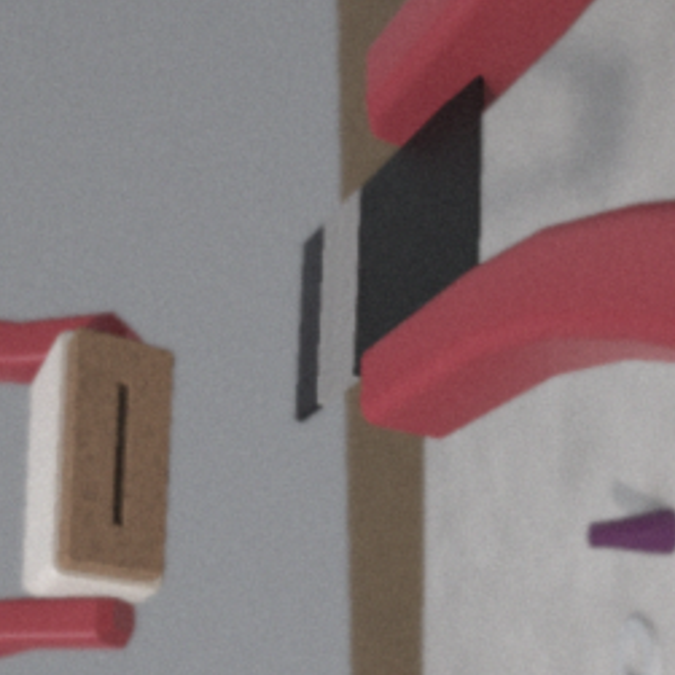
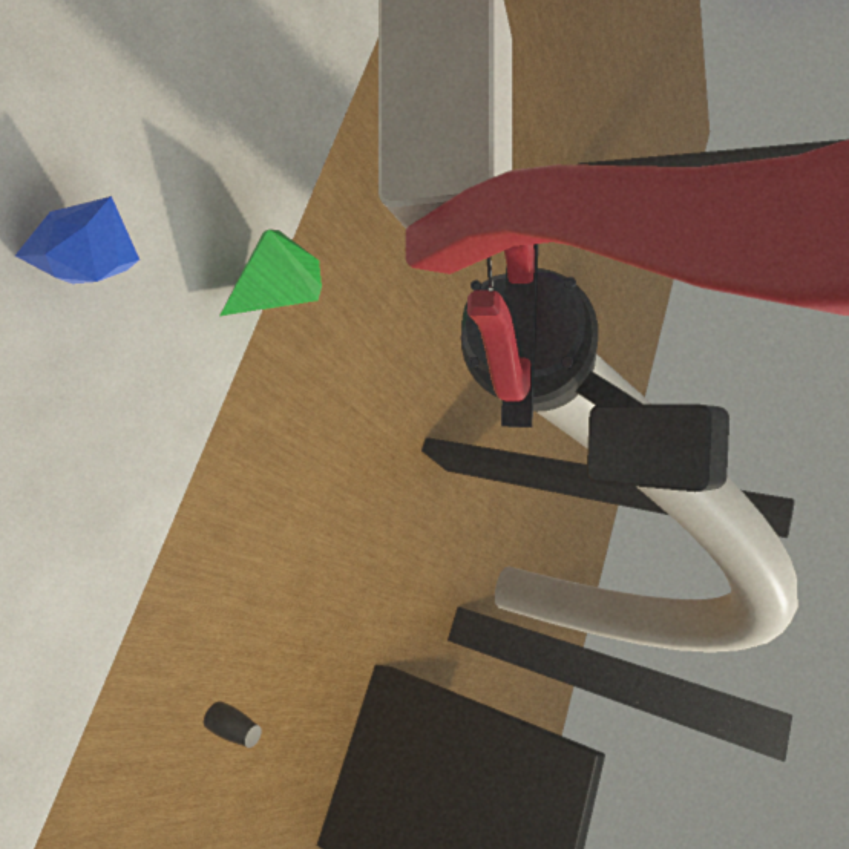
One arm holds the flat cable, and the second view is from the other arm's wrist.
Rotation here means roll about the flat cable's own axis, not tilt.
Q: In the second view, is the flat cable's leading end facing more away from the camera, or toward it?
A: toward

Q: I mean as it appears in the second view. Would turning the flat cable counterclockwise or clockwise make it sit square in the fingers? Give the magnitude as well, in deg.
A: 6° clockwise

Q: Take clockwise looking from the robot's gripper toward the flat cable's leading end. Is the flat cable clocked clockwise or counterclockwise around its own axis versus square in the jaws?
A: clockwise

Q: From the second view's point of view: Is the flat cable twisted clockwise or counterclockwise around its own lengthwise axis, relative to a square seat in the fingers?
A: counterclockwise

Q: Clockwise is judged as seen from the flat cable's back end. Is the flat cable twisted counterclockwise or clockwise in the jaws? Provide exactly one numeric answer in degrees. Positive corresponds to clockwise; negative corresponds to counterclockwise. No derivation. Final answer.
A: 6
